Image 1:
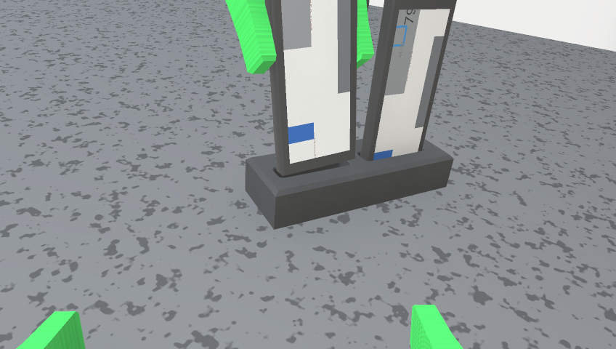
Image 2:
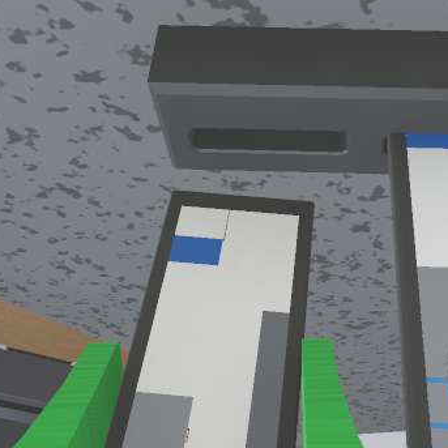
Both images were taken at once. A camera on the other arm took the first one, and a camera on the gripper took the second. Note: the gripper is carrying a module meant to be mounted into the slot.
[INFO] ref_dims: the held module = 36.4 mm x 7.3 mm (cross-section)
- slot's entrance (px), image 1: (313, 166)
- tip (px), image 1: (317, 164)
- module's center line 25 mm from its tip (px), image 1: (315, 109)
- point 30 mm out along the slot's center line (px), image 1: (318, 107)
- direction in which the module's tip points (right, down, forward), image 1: [0.03, 0.91, 0.42]
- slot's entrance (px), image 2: (269, 141)
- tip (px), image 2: (243, 203)
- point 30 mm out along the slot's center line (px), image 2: (263, 254)
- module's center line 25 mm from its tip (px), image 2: (228, 290)
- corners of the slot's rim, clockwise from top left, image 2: (188, 129), (349, 132), (346, 154), (193, 150)
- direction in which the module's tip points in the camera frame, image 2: [0.08, -0.75, 0.65]
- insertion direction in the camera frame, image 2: [0.03, -0.84, 0.54]
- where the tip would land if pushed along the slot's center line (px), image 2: (246, 171)
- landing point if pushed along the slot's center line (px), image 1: (315, 183)

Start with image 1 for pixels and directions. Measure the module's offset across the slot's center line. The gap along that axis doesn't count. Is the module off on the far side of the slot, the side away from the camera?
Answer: No

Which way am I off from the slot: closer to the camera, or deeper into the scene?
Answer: Closer to the camera.

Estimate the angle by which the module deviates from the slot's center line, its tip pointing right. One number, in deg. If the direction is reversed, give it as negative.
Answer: 7

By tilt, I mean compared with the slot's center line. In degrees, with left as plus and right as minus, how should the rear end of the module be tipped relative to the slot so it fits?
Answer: -7°

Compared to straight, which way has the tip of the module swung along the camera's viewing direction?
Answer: Toward the camera

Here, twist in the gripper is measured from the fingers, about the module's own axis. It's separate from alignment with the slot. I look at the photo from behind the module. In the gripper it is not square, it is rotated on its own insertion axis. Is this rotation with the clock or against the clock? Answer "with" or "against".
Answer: with

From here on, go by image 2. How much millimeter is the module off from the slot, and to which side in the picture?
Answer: 5.5 mm to the left

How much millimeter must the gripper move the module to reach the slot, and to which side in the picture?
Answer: 5.5 mm to the right
